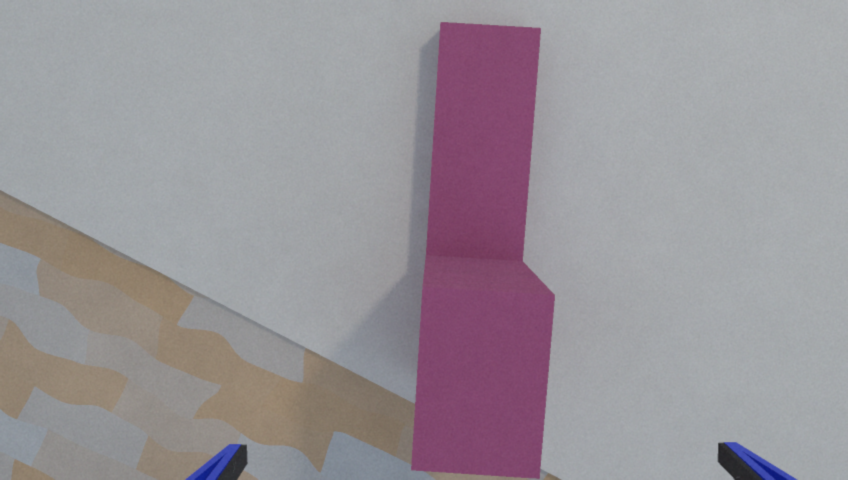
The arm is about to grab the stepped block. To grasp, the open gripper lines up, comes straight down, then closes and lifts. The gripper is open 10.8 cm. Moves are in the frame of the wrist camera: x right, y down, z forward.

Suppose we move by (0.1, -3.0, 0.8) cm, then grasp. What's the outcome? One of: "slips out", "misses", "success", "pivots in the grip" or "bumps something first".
success
